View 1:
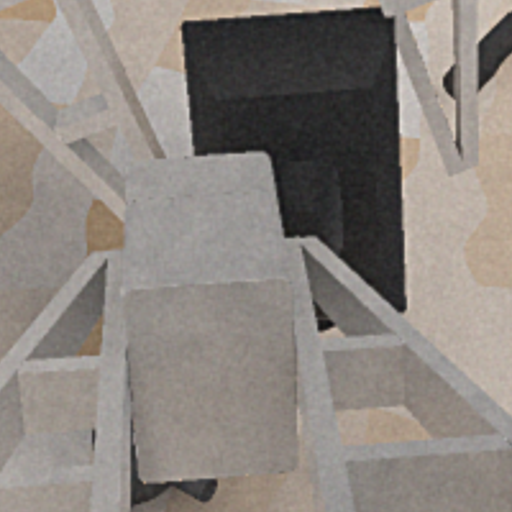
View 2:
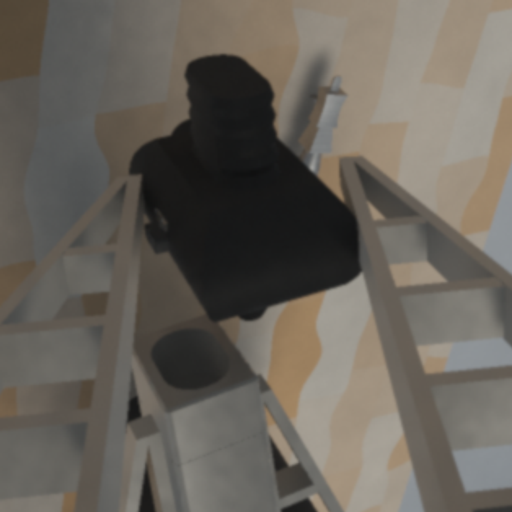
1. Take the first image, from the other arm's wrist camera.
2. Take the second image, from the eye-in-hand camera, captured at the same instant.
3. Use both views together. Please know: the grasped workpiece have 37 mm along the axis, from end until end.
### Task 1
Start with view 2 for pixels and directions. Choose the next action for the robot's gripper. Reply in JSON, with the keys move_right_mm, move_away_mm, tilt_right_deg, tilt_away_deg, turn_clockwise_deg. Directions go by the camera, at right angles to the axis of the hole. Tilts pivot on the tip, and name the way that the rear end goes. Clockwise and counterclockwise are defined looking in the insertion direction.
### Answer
{"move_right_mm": -9.2, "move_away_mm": -4.7, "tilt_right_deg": -2, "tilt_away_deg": 0, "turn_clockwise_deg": -2}
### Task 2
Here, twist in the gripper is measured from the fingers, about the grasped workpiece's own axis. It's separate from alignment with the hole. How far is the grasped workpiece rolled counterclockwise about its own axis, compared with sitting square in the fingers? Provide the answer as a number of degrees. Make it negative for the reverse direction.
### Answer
18
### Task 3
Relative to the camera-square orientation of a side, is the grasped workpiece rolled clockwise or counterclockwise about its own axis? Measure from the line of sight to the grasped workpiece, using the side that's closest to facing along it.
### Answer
Counterclockwise
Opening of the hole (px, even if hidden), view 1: (203, 242)
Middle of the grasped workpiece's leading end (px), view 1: (305, 240)
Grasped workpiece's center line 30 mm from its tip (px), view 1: (293, 121)
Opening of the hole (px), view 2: (190, 357)
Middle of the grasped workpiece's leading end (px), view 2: (247, 309)
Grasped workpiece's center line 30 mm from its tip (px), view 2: (231, 122)
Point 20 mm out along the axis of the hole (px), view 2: (169, 236)
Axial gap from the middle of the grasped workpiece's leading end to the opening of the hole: 3.2 mm
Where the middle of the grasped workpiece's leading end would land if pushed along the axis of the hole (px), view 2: (250, 327)
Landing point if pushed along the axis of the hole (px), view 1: (308, 254)
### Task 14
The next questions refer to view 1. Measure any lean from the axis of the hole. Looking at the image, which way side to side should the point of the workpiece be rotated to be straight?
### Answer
Right
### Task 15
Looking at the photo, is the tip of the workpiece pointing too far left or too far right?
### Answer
It's pointing too far left.
